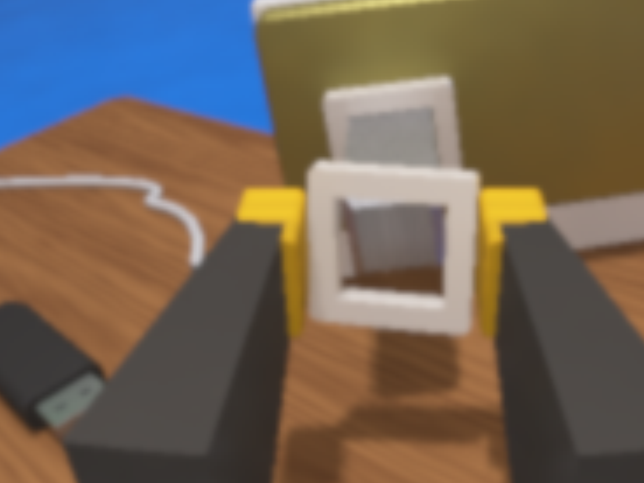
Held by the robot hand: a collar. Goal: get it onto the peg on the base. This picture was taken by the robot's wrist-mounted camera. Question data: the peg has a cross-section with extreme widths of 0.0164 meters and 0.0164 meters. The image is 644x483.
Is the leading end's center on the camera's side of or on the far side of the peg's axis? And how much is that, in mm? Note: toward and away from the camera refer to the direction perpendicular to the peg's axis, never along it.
camera's side, 1.9 mm
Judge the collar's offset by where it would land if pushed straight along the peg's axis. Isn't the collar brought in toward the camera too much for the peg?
Yes
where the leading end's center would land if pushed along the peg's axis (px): [394, 226]
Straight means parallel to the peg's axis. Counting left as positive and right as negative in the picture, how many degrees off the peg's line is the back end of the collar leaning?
10°
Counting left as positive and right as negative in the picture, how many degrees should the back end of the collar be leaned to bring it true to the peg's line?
-10°
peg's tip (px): [396, 236]
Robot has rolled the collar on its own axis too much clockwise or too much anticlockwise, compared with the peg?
clockwise
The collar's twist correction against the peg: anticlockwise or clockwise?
The twist correction is anticlockwise.
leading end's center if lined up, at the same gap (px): [396, 254]
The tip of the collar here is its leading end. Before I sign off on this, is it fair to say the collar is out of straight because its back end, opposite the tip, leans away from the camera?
No
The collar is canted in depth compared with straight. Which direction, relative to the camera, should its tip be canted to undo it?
Toward the camera
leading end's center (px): [394, 244]
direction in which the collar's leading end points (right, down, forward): [0.18, -0.18, 0.97]
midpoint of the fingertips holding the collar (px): [391, 238]
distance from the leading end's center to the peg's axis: 1.9 mm
